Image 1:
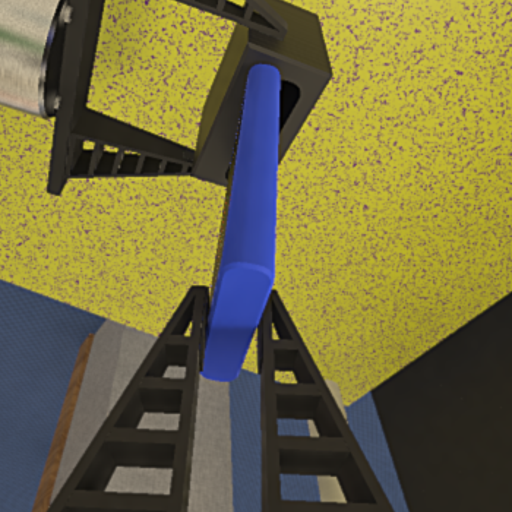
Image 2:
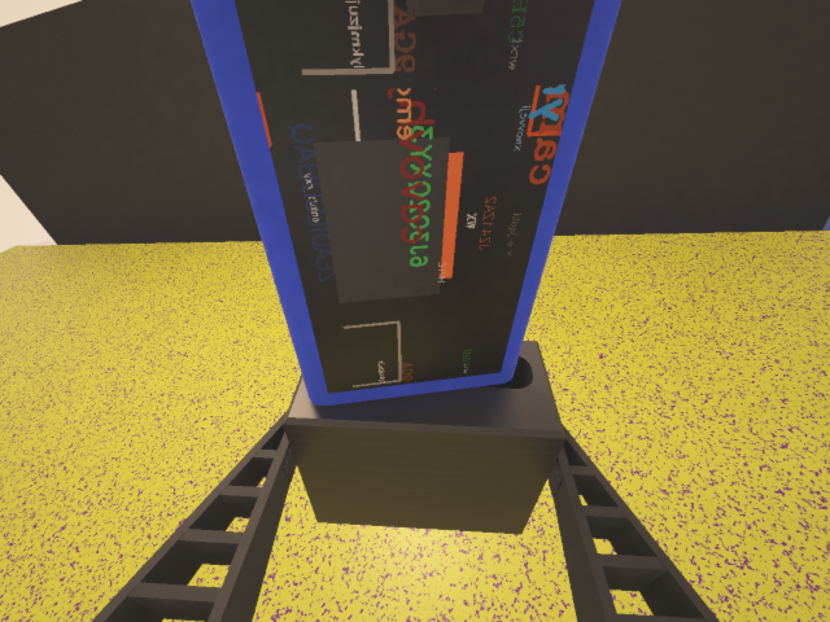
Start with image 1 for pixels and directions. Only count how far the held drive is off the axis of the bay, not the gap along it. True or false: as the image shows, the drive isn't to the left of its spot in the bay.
False
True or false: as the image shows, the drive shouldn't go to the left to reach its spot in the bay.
True
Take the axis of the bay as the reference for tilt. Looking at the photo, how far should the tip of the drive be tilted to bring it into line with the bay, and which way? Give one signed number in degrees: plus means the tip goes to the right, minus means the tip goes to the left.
-3°
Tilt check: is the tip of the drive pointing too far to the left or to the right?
right
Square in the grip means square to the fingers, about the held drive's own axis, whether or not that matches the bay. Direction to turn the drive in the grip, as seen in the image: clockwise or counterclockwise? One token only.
counterclockwise
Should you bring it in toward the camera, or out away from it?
Out away from it
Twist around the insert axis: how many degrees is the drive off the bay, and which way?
12°, counterclockwise
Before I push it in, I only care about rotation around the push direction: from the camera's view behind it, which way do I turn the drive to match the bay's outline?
Clockwise
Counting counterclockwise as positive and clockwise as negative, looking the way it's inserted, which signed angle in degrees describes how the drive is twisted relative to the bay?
12°
